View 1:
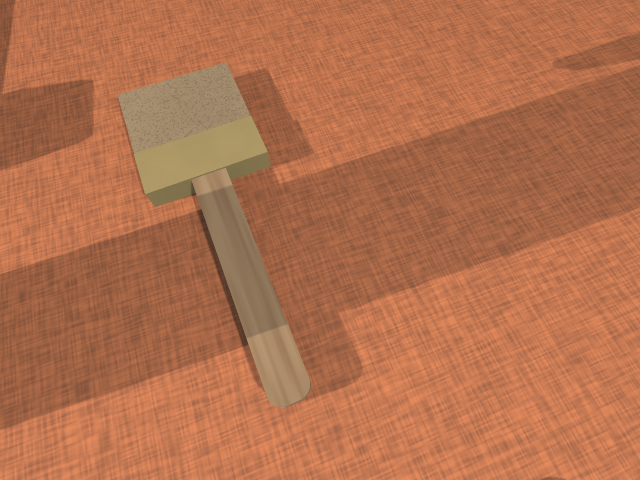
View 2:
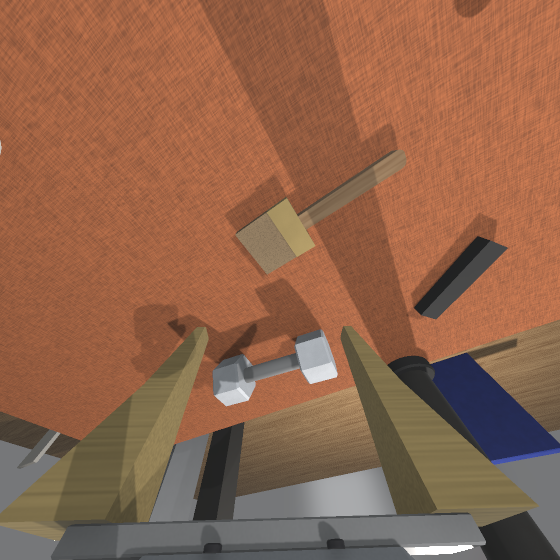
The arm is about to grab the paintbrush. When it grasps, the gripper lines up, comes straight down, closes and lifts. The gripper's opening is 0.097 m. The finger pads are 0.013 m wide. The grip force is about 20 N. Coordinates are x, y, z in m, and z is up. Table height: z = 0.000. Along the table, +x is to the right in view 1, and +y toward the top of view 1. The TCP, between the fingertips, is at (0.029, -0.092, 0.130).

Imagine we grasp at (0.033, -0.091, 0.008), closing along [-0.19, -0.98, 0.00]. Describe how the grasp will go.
It slips out as the fingers close.
